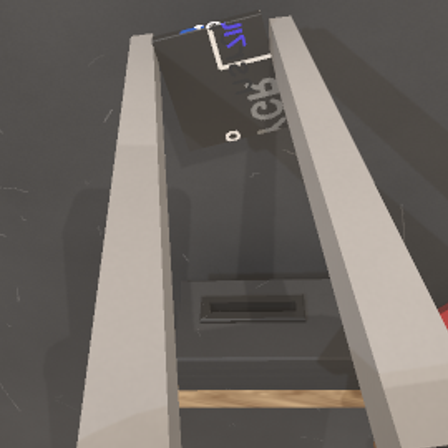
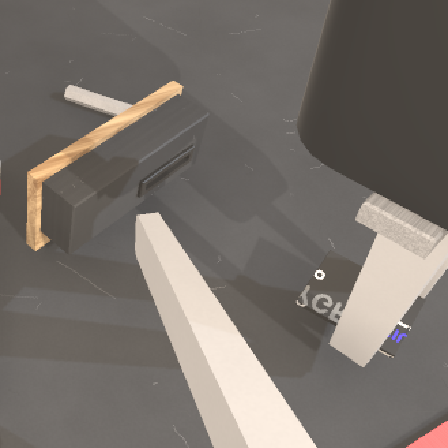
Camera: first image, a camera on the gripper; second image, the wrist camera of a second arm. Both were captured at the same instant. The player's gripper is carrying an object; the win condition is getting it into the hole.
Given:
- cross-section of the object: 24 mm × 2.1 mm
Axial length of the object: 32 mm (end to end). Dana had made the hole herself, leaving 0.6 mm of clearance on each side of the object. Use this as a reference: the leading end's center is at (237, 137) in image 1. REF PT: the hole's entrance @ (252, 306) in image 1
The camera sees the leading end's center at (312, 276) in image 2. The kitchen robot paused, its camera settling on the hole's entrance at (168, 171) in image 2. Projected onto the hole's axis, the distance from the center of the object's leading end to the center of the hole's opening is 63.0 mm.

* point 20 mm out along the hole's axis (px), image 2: (210, 201)
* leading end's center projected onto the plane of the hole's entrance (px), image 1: (251, 300)
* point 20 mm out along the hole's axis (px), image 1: (248, 261)
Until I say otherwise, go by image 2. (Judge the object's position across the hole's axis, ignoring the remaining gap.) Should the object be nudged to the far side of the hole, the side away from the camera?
No
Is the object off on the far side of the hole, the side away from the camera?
Yes
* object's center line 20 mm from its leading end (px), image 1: (218, 70)
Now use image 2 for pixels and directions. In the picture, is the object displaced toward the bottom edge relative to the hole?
Yes
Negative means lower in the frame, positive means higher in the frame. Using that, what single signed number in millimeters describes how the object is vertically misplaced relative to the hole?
-1.3 mm
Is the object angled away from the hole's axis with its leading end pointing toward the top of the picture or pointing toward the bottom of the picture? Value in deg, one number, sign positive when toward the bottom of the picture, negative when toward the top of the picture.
6
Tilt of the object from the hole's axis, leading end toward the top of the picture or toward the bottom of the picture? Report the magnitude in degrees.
down, 6°
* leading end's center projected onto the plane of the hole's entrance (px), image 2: (167, 175)
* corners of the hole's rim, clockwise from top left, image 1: (209, 302), (295, 301), (296, 311), (208, 312)
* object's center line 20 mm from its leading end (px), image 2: (372, 308)
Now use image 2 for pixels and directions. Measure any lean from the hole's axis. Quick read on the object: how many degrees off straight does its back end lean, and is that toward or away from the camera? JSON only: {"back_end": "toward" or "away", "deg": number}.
{"back_end": "away", "deg": 6}
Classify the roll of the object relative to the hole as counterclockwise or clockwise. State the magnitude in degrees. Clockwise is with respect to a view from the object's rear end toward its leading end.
counterclockwise, 8°
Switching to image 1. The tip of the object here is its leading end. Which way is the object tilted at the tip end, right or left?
Right
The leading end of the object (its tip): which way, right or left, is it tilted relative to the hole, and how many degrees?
Right, 9°
